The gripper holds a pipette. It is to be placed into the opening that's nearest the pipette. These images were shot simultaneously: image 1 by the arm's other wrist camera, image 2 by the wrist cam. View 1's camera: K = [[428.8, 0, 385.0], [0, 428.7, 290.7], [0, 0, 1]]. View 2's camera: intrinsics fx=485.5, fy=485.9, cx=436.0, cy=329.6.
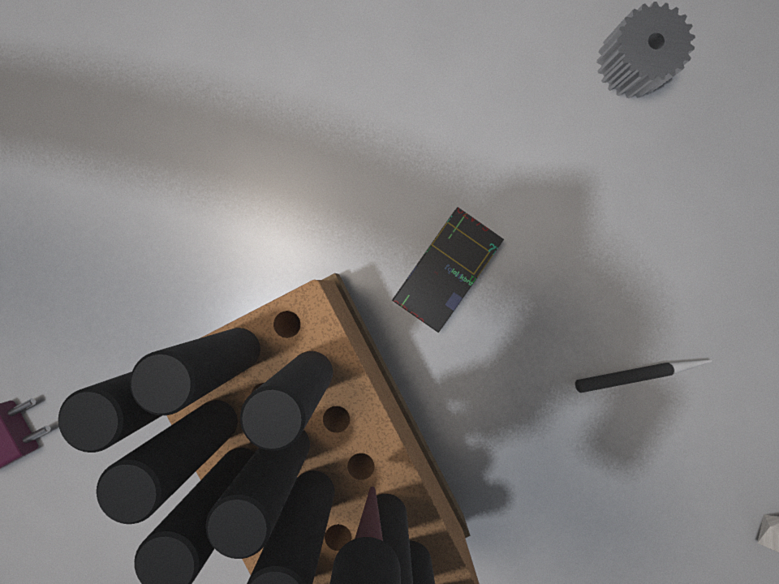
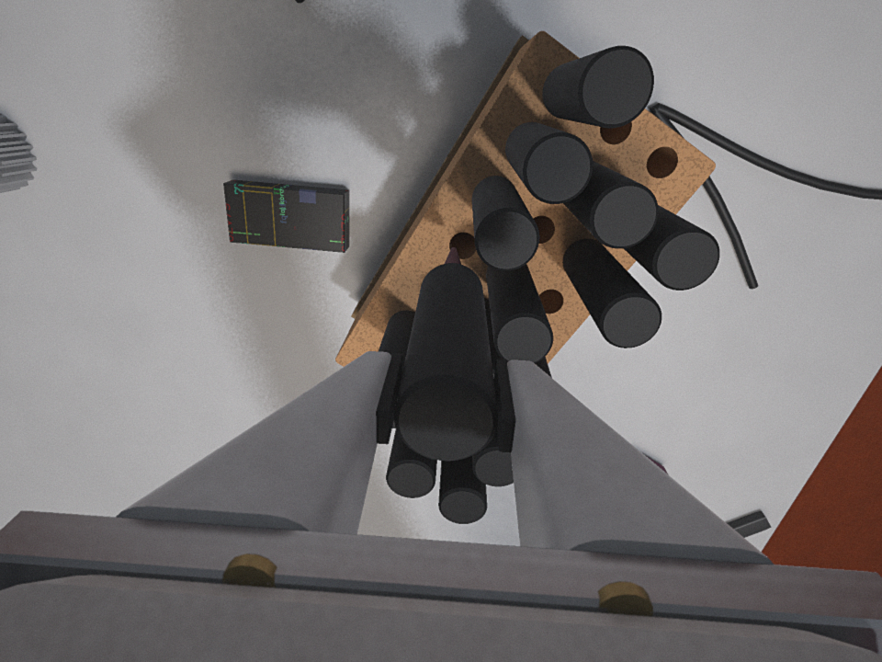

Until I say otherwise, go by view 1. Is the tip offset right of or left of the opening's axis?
Right
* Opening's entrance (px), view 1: x=360, y=466
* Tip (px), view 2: x=453, y=250
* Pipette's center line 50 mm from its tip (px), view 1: x=366, y=577
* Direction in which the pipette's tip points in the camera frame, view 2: [0.04, -0.43, 0.90]
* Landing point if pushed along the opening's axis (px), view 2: x=454, y=235
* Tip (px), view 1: x=372, y=489
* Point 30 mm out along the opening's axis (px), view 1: x=356, y=500
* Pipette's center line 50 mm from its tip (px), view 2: x=451, y=297
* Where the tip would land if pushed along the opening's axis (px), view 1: x=374, y=464
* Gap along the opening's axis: 23.0 mm
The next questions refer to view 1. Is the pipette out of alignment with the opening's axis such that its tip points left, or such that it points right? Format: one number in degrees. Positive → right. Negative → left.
0
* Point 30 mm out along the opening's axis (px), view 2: x=462, y=267
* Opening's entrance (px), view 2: x=463, y=245
